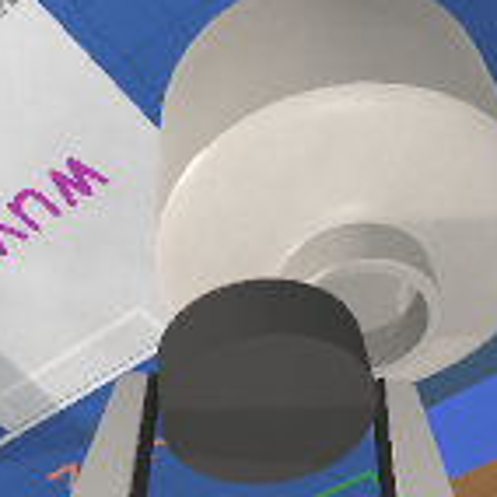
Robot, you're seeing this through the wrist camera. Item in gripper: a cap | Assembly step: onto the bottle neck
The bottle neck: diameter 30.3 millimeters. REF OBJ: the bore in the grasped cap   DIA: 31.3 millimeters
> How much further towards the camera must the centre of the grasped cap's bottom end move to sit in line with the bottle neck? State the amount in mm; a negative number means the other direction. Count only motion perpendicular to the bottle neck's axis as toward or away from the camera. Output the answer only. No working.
-7.4
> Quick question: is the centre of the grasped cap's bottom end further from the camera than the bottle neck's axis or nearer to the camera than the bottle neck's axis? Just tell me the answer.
Nearer
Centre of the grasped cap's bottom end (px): (260, 357)
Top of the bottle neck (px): (363, 323)
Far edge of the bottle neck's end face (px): (368, 377)
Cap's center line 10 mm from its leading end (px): (266, 398)
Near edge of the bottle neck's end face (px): (358, 264)
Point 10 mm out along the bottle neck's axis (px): (371, 361)
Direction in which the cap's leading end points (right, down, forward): [-0.10, -0.67, 0.73]
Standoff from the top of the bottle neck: 12.6 mm
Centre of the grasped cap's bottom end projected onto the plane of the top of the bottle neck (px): (256, 309)
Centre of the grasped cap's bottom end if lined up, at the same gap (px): (373, 371)
